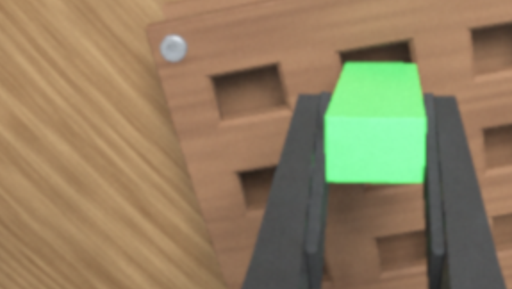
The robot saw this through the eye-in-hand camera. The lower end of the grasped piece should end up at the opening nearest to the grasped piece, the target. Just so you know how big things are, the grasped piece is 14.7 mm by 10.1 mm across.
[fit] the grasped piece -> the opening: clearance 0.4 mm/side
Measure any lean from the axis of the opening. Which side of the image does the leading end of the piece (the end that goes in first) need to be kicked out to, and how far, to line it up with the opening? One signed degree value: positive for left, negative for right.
3°

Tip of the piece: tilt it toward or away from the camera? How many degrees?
Toward, 11°

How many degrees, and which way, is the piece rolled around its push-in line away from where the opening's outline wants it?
10° clockwise.

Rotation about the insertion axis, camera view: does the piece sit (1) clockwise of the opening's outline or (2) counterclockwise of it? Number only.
1

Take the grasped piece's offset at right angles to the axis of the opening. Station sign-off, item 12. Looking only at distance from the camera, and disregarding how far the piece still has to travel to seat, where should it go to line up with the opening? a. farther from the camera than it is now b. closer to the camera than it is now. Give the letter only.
b

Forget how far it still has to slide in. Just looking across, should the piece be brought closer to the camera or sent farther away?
closer

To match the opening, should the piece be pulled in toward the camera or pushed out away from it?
Pulled in
